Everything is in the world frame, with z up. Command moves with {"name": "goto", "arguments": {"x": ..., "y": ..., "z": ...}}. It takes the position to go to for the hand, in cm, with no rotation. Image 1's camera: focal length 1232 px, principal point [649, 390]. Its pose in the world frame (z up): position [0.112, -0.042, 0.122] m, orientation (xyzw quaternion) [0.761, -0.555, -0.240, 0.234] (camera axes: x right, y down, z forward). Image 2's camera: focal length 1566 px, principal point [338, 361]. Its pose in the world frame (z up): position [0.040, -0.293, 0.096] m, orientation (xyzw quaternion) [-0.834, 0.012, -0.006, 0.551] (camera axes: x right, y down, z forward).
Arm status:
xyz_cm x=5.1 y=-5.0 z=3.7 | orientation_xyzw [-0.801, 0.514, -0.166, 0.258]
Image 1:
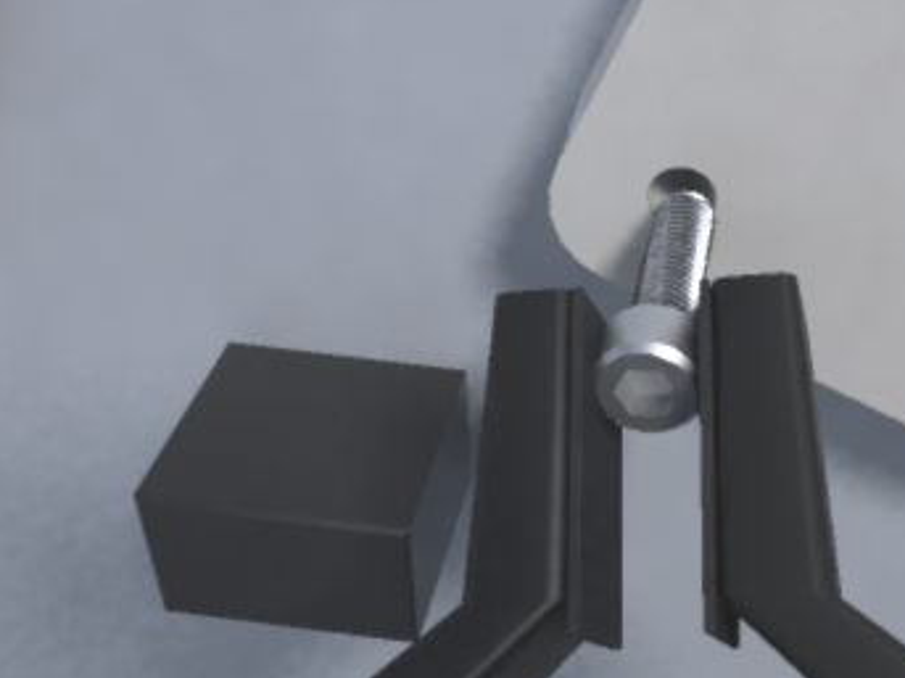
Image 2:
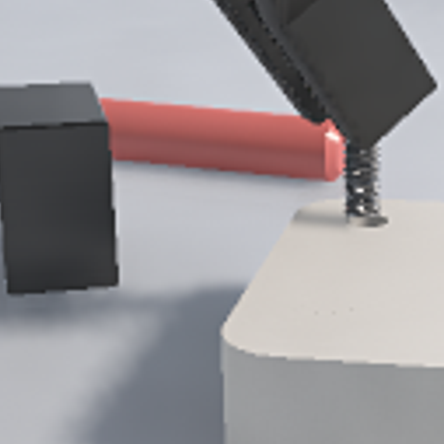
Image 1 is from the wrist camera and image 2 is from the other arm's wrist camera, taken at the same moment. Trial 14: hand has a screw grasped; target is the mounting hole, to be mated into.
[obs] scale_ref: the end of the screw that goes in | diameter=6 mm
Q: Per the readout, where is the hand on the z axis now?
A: 3.7 cm

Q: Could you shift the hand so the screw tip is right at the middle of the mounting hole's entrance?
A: {"name": "goto", "arguments": {"x": 5.2, "y": -4.9, "z": 3.5}}

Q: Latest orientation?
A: [-0.801, 0.514, -0.166, 0.258]
